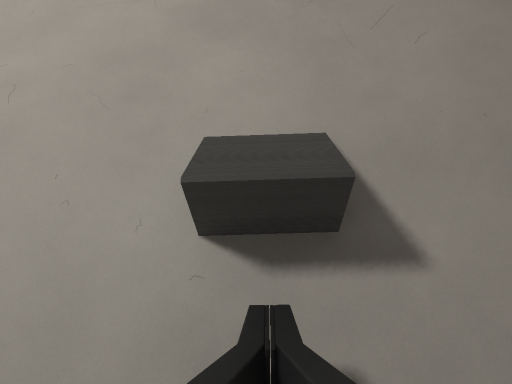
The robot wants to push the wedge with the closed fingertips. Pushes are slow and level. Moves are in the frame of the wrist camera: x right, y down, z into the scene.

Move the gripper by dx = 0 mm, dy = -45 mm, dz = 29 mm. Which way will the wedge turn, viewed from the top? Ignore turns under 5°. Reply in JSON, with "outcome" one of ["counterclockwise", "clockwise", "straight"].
{"outcome": "straight"}

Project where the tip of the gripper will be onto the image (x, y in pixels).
(267, 173)

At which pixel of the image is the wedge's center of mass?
(266, 178)
